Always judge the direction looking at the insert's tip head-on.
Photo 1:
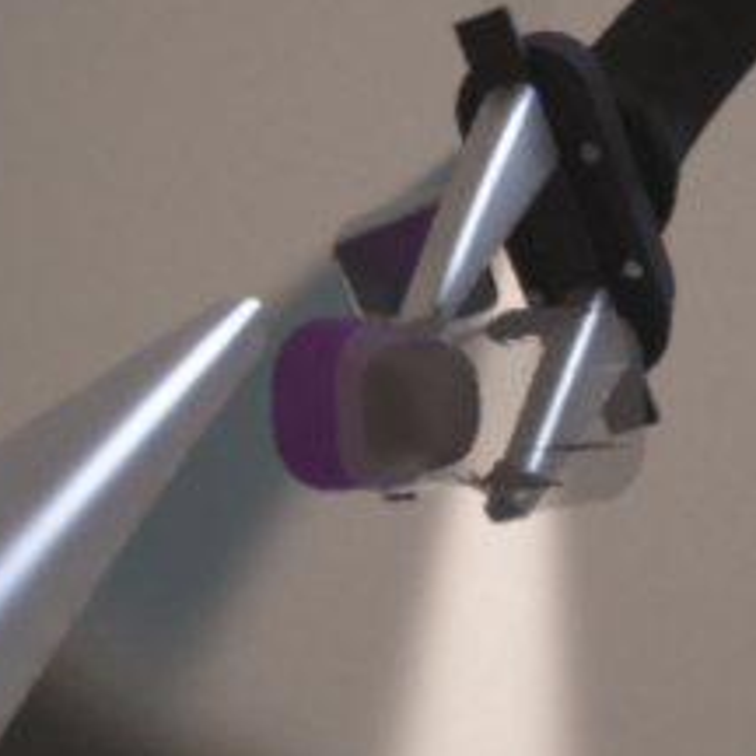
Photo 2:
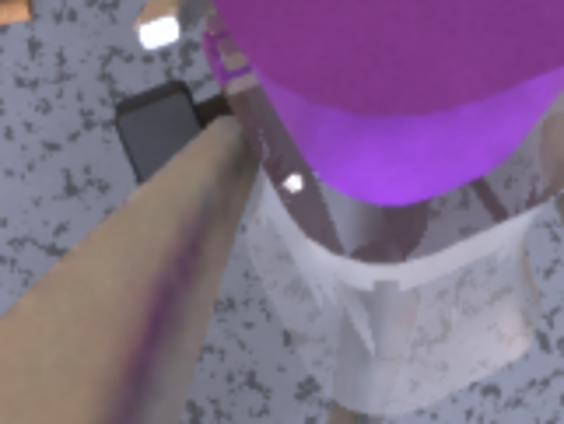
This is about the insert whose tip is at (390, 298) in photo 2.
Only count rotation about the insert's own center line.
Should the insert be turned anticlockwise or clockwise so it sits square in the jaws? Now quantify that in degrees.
28° anticlockwise
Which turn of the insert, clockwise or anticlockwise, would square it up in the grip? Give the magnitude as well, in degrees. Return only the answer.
28° anticlockwise
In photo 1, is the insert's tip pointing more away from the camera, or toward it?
toward
